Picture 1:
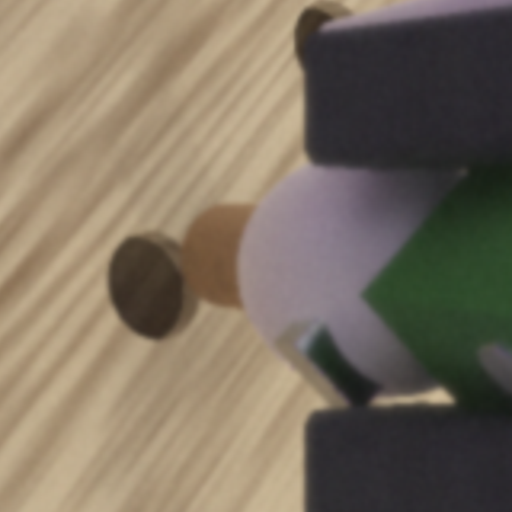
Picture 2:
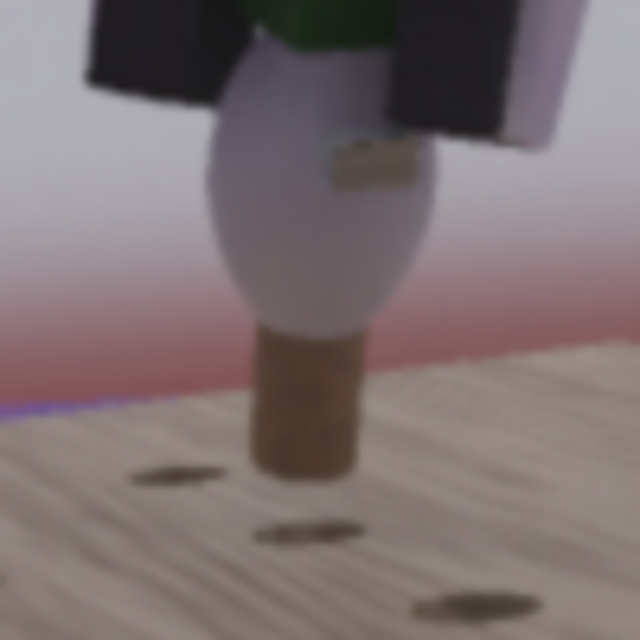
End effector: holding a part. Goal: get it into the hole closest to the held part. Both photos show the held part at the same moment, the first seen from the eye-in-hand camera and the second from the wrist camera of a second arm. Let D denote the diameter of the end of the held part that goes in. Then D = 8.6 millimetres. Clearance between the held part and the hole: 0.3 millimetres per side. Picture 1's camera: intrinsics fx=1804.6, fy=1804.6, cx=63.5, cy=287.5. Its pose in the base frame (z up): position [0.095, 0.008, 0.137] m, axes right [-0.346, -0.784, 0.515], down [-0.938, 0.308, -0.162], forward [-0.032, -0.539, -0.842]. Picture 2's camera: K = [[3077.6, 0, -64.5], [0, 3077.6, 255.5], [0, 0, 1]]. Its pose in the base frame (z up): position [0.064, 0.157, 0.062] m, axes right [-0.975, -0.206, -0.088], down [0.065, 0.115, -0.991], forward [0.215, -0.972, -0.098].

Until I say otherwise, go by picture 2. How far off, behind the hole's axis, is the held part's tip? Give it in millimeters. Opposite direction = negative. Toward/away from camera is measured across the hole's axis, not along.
4
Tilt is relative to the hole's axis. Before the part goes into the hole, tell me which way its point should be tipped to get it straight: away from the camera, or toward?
Toward
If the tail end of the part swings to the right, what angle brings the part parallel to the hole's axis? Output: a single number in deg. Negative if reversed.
-7
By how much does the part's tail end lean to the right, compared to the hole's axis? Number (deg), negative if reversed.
7
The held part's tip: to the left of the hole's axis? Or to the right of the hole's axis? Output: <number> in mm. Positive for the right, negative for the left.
0
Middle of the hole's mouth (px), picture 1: [154, 285]
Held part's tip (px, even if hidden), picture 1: [226, 254]
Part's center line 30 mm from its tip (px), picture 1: [420, 277]
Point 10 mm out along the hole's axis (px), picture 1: [225, 264]
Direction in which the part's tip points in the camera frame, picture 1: [-0.35, -0.07, 0.94]
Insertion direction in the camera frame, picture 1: [-0.52, 0.16, 0.84]
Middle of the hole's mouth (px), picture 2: [307, 533]
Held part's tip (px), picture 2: [302, 461]
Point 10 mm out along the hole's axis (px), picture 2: [297, 405]
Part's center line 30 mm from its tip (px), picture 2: [326, 100]
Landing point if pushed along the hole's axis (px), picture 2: [307, 522]
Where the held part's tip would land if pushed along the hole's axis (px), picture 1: [192, 265]
